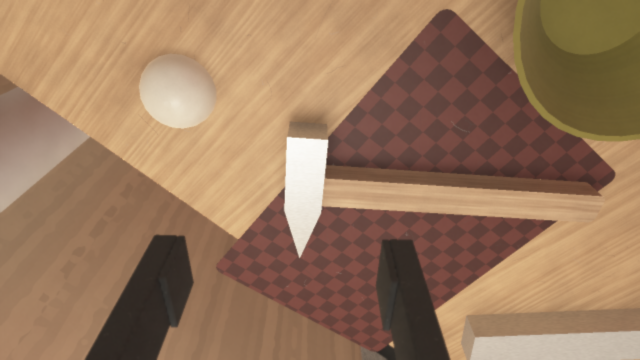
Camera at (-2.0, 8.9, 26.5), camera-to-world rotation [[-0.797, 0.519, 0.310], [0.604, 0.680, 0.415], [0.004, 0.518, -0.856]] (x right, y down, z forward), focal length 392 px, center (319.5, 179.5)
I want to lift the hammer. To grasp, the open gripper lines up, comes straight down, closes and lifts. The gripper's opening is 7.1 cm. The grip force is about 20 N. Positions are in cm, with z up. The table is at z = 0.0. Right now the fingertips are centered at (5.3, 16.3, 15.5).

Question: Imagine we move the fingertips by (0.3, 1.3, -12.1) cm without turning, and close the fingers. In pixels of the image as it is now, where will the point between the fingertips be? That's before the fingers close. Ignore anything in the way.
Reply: (307, 147)

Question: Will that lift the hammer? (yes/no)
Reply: no
